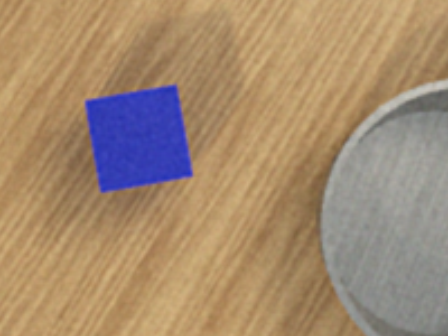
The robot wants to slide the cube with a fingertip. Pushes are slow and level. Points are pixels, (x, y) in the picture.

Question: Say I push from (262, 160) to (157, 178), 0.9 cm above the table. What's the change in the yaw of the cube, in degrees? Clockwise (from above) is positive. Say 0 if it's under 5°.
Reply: 27
